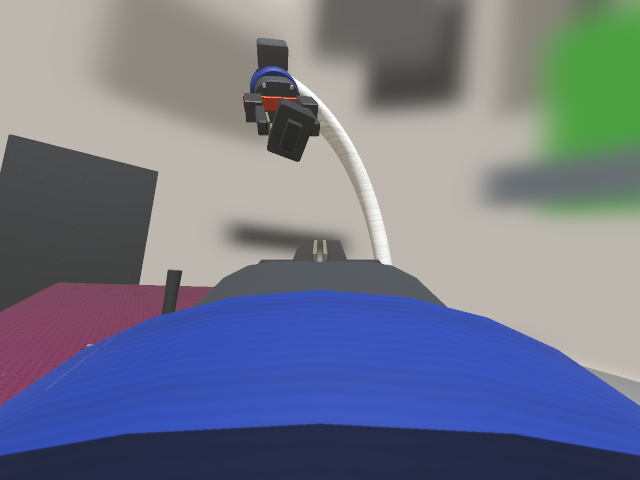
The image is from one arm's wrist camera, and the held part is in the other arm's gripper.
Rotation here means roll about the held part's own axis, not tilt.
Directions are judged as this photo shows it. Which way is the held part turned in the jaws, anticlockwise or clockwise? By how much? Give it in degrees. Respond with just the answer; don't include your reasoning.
19 deg clockwise
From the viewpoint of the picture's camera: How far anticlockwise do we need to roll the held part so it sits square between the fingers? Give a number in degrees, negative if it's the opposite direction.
19
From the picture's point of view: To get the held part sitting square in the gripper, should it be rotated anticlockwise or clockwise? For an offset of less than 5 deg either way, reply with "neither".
anticlockwise
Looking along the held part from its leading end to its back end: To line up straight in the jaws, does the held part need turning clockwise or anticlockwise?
anticlockwise
